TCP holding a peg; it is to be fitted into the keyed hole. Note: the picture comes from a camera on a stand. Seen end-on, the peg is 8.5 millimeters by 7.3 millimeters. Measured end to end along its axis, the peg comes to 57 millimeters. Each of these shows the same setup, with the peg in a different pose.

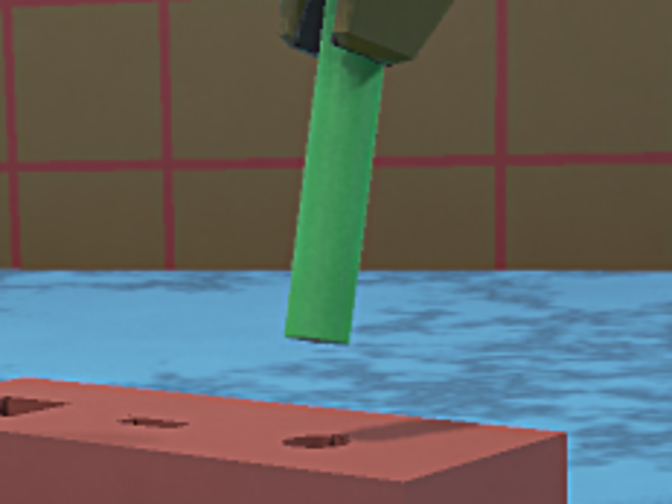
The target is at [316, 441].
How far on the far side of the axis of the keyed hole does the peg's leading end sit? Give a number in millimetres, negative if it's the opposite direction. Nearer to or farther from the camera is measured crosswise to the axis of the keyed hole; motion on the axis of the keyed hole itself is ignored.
0.0

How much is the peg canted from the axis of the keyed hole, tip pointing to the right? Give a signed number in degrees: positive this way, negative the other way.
-8

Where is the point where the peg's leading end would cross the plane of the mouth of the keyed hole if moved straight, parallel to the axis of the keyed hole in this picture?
[317, 441]

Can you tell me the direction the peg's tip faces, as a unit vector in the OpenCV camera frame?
[-0.13, 0.99, -0.01]

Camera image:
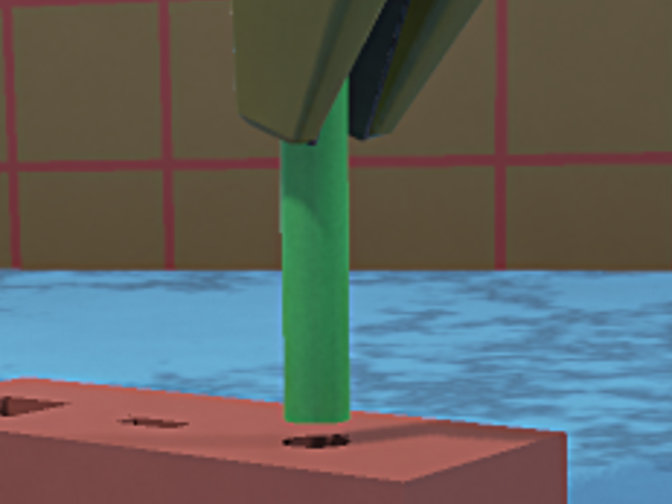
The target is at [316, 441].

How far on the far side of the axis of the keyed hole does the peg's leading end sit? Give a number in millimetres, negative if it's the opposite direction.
-0.1

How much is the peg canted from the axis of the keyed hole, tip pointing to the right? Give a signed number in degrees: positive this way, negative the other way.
0

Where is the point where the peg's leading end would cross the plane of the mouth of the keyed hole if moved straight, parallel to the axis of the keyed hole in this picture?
[317, 441]

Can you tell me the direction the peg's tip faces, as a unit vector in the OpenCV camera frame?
[0.03, 0.98, 0.18]

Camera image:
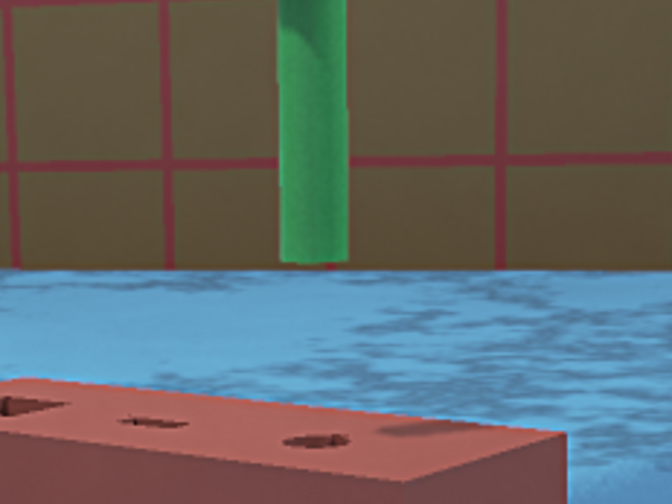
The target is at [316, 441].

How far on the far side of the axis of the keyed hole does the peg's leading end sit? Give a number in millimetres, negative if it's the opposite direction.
0.0

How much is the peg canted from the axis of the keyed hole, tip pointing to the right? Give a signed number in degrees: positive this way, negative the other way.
0

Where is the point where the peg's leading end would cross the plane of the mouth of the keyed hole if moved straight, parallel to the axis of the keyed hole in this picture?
[316, 441]

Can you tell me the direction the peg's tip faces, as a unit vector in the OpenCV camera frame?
[0.03, 0.98, 0.18]

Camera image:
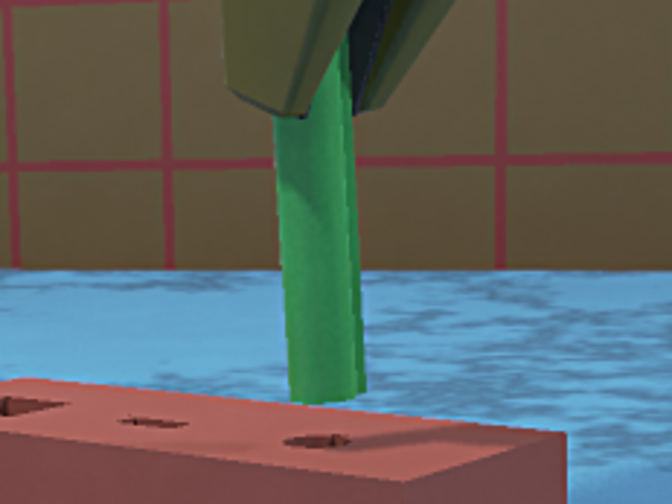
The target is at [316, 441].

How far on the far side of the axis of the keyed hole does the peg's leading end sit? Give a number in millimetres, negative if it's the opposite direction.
-3.9

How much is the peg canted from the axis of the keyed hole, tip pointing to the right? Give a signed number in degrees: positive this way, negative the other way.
3

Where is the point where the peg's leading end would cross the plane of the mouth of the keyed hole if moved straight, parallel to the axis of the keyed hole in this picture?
[323, 448]

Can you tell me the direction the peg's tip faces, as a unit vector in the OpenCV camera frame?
[0.08, 0.98, 0.20]

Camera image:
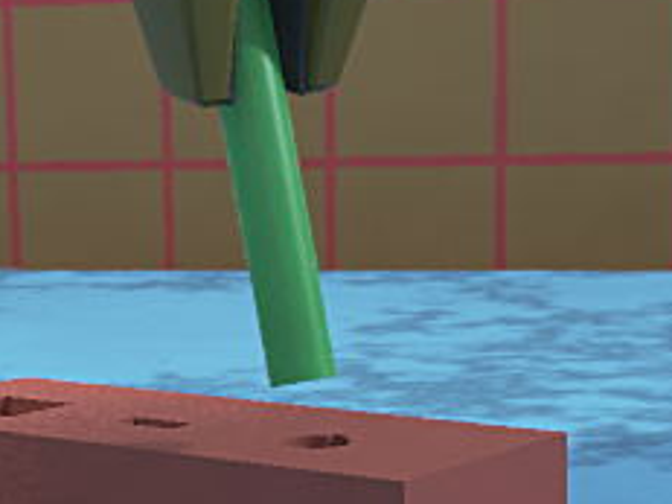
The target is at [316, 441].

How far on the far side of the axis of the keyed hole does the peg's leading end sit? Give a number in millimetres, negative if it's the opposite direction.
-4.9

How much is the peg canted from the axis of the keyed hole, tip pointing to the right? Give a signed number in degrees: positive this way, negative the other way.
10

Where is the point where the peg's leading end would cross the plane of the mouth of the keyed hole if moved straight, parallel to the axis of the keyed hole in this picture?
[304, 450]

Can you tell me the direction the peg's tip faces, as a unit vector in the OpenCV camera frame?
[0.18, 0.98, 0.04]

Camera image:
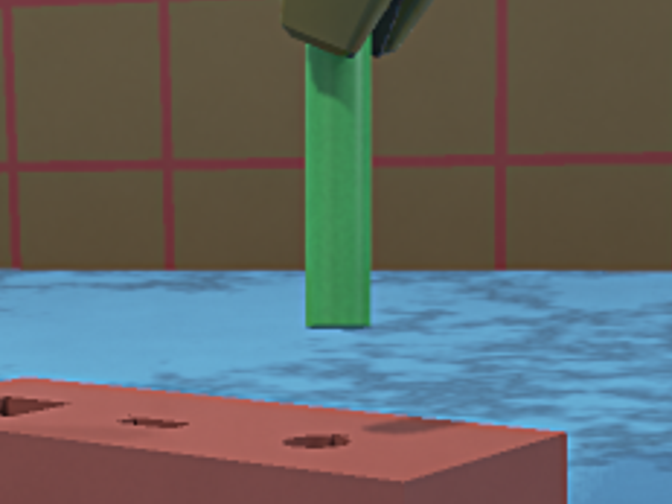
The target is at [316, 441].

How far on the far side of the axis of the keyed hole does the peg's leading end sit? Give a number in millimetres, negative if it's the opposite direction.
3.8

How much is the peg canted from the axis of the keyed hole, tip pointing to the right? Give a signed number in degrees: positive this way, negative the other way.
-1

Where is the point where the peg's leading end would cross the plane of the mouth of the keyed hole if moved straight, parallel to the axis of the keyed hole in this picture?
[339, 435]

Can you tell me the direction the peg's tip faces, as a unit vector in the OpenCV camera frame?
[0.00, 1.00, -0.02]

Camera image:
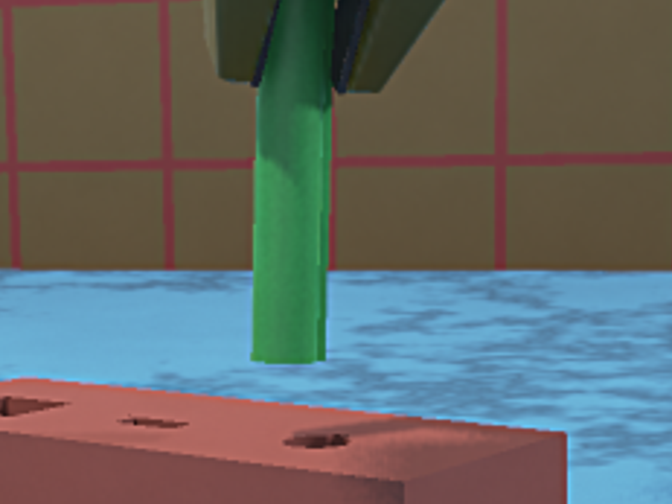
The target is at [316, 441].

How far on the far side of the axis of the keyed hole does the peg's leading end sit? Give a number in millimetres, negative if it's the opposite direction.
2.1

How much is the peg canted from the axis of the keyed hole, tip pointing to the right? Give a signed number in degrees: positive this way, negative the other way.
-2

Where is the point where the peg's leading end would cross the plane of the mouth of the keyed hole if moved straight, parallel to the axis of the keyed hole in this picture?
[284, 438]

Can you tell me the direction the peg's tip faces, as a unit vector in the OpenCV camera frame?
[-0.01, 0.99, 0.14]

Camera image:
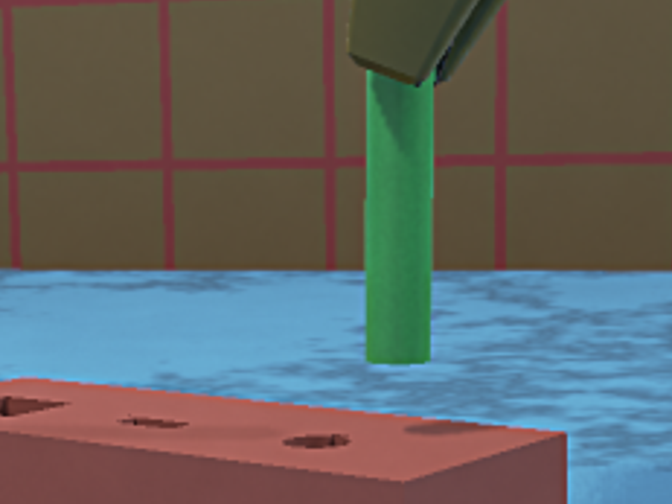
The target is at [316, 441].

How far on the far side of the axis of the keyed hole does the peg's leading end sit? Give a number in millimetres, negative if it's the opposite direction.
4.6

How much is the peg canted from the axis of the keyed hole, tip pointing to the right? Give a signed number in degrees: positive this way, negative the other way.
-1

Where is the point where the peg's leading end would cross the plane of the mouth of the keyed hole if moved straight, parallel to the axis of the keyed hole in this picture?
[397, 433]

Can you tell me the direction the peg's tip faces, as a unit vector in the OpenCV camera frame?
[0.01, 0.99, 0.16]
